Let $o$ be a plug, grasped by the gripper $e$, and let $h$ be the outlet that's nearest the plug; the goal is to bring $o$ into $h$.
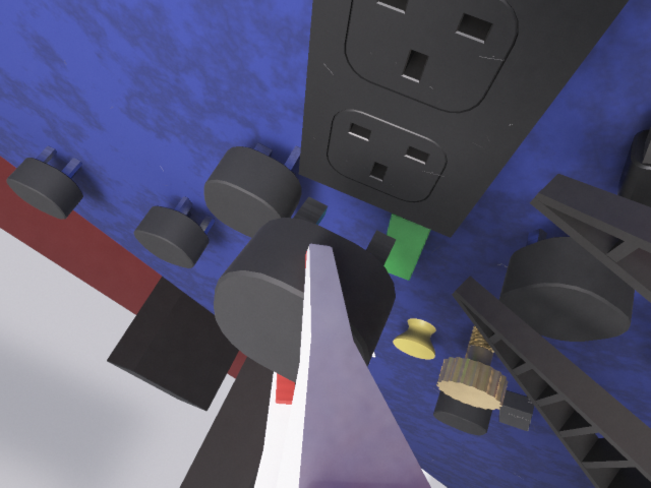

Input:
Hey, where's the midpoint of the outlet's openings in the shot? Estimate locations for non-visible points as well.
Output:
[382, 159]
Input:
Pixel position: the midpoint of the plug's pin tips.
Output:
[342, 242]
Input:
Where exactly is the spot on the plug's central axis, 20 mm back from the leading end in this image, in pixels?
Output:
[315, 287]
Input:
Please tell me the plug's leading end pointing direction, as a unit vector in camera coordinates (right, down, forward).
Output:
[0.40, -0.64, 0.65]
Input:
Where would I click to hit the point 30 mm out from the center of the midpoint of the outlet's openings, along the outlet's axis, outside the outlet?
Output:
[353, 222]
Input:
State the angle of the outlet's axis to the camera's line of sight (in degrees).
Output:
51
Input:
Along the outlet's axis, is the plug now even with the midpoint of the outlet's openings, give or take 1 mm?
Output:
no
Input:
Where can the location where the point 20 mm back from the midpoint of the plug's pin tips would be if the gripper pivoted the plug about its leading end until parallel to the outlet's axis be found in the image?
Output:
[316, 297]
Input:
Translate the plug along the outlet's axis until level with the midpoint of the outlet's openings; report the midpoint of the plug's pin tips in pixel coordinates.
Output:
[390, 140]
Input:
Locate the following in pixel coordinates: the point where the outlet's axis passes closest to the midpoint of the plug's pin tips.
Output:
[336, 257]
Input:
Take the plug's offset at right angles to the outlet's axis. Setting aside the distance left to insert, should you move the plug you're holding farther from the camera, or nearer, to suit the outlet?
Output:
Farther
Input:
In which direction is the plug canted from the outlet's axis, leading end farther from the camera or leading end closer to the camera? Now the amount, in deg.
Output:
15° farther
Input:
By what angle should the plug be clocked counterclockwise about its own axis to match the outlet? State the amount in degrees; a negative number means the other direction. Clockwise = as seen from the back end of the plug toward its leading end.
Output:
1
